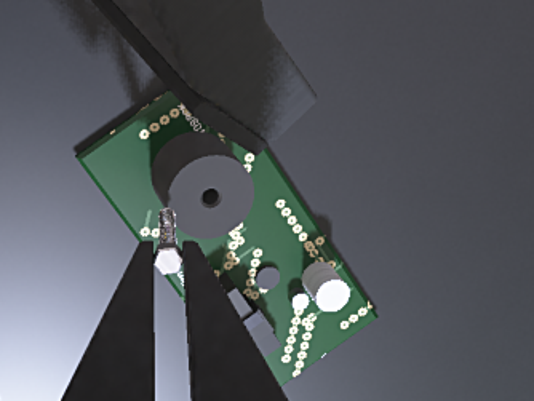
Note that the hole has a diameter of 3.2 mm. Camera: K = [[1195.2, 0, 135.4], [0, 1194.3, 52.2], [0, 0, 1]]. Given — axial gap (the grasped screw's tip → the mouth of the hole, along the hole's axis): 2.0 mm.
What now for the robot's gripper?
Swing the grasped screw's back end 13.7° right, pivoting on its tip. Shift the grasped screw 8.9 mm right and 1.6 mm toward the top of the picture. Then slide it straight in.
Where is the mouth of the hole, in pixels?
(211, 197)
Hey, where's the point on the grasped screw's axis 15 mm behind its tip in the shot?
(168, 252)
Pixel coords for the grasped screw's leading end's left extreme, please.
(158, 214)
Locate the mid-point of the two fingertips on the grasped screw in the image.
(168, 249)
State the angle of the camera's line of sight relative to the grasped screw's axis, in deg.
24.6°
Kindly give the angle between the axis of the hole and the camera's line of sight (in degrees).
29.2°
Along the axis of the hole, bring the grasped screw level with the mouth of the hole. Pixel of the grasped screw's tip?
(164, 210)
